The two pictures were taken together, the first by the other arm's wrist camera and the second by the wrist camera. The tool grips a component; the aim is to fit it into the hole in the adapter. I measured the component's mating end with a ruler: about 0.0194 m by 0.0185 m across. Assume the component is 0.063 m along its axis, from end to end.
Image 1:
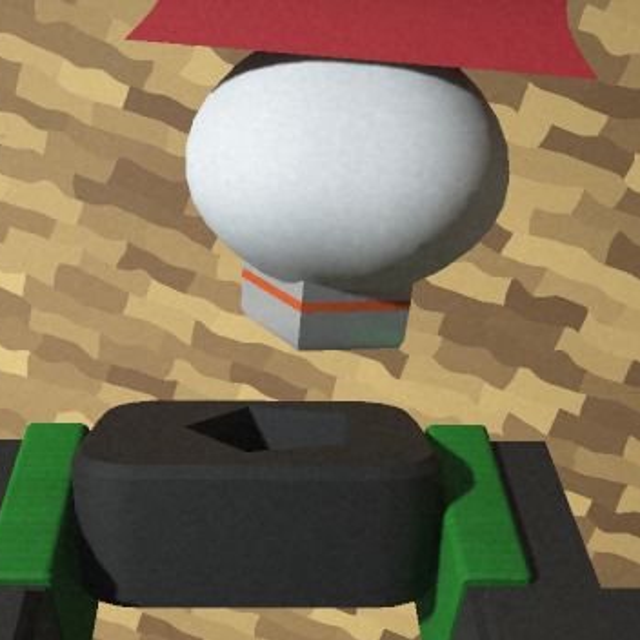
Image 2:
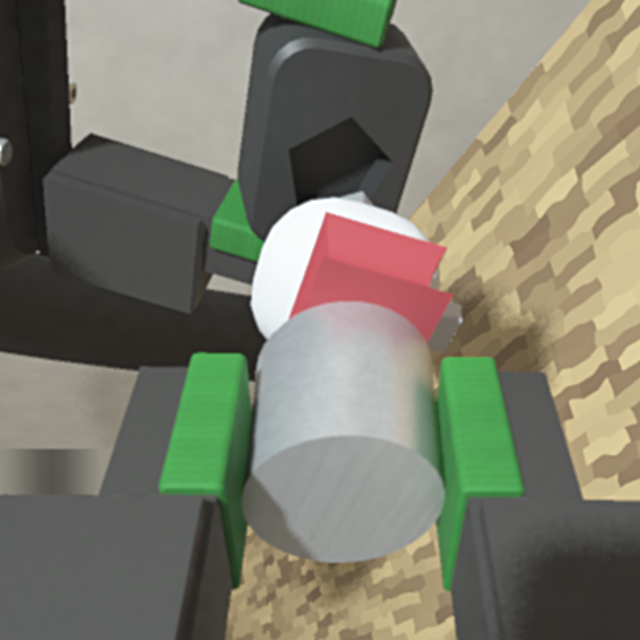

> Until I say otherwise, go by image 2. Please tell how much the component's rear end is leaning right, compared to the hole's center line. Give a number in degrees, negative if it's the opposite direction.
-12
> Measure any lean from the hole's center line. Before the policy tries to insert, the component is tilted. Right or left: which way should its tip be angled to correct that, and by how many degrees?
Left, 12 degrees
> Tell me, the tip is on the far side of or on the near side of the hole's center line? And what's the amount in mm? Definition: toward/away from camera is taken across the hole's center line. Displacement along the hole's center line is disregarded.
Far side, 5 mm
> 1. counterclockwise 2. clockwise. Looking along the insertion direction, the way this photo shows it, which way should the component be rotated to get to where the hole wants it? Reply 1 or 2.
1
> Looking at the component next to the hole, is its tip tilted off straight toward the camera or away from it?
Its tip is tilted off away from the camera.
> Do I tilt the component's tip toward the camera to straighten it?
Yes.
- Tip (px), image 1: (328, 323)
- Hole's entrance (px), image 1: (276, 427)
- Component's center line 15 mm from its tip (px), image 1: (343, 184)
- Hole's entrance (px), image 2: (338, 172)
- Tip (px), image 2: (345, 235)
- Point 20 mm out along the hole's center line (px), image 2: (361, 231)
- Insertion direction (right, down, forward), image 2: [-0.23, -0.77, 0.60]
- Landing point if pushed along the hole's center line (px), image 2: (332, 200)
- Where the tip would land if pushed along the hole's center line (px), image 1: (325, 427)
